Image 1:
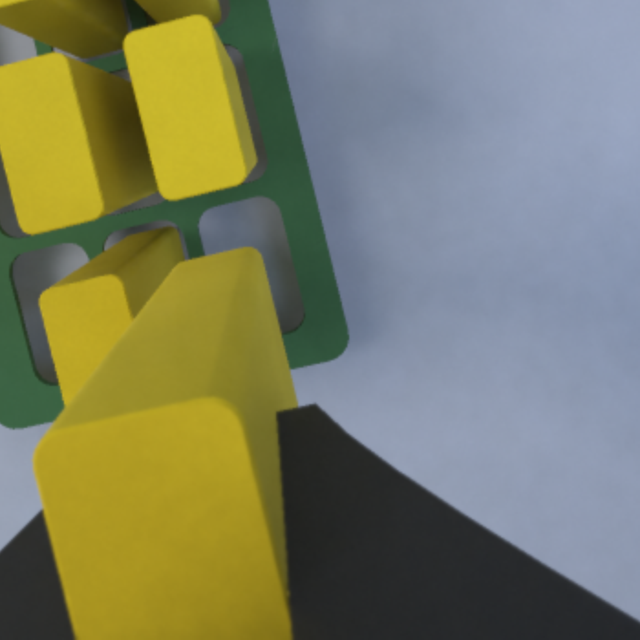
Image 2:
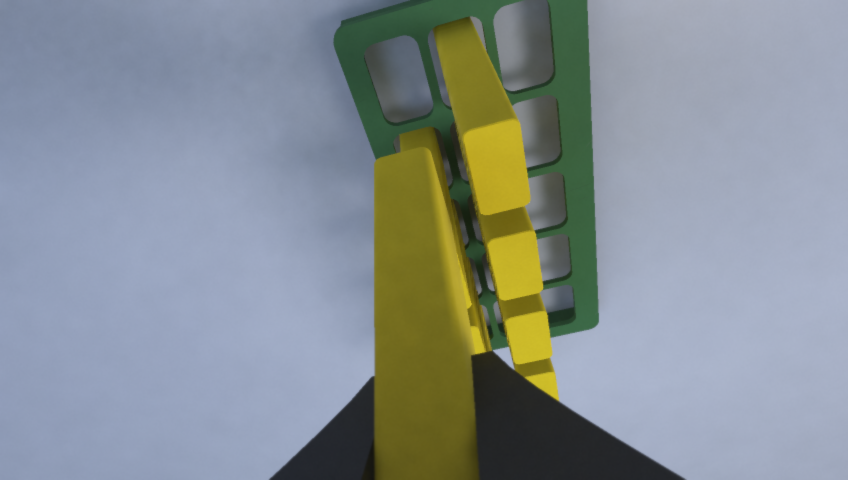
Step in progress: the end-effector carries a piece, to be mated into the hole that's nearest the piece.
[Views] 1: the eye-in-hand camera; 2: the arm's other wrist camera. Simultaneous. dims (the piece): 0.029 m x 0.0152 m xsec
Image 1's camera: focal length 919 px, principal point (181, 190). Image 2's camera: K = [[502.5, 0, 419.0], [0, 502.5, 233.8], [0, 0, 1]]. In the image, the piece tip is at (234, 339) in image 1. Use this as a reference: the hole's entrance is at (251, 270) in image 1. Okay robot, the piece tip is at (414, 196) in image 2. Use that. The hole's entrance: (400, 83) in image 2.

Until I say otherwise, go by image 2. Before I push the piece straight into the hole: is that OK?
Yes. It's lined up and straight, so slide it straight in.
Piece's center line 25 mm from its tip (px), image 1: (227, 378)
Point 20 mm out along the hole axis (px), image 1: (248, 283)
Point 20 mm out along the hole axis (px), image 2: (402, 106)
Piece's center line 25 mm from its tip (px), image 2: (421, 258)
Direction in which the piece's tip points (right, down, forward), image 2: [-0.07, -0.64, 0.76]
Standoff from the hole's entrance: 76 mm
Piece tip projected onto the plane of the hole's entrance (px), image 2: (402, 81)
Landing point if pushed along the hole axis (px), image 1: (247, 272)
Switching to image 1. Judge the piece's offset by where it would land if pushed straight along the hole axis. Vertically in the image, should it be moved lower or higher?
Higher
